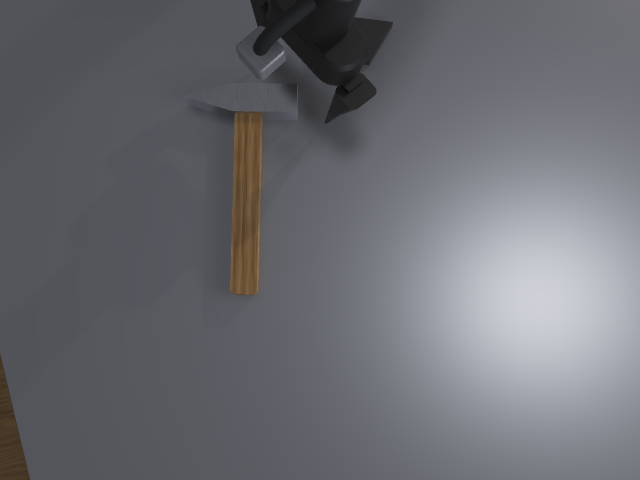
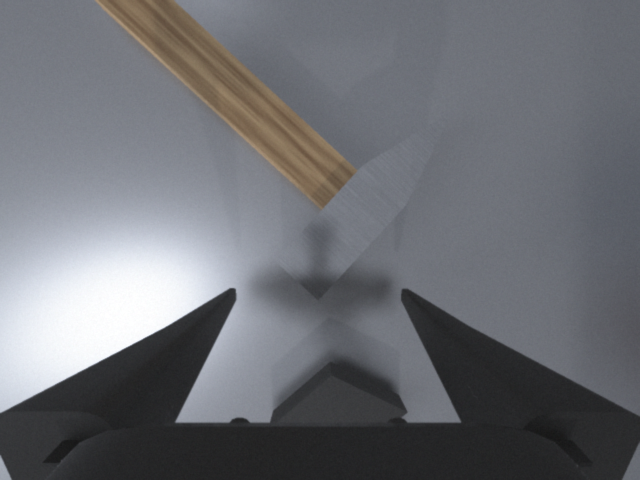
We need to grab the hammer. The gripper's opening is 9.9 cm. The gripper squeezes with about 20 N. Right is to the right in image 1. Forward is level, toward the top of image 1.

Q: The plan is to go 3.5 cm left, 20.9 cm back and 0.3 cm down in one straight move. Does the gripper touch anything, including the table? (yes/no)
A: yes
